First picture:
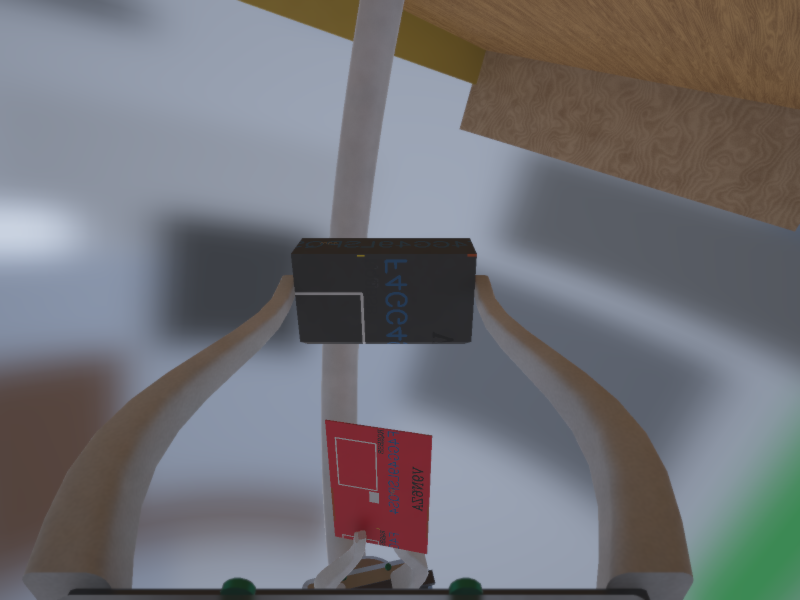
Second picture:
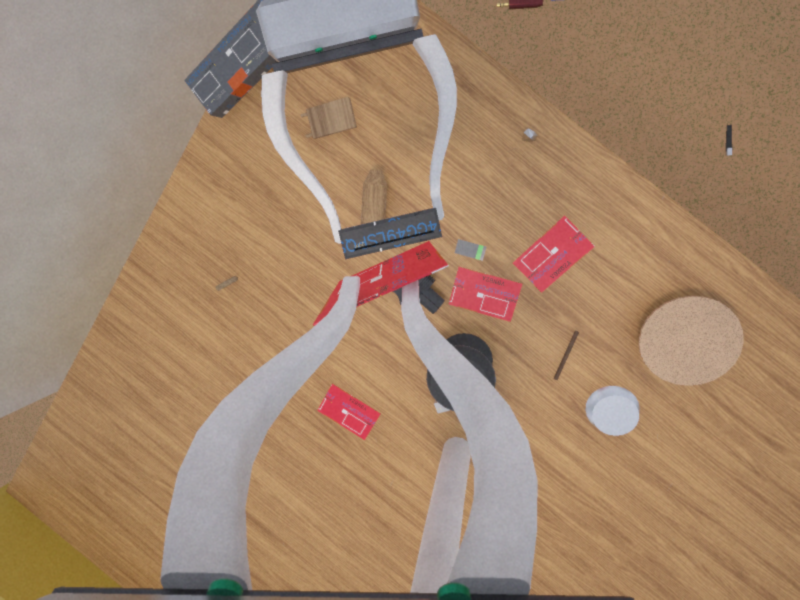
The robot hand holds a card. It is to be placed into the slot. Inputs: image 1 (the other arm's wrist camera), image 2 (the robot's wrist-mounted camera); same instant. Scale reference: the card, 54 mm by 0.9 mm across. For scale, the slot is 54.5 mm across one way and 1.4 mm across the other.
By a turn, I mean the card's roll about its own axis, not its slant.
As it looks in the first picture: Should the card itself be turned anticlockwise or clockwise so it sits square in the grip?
Anticlockwise
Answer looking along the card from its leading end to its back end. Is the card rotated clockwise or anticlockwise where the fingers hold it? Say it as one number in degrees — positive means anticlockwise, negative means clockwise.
-26
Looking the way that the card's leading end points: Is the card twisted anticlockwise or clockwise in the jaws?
Anticlockwise
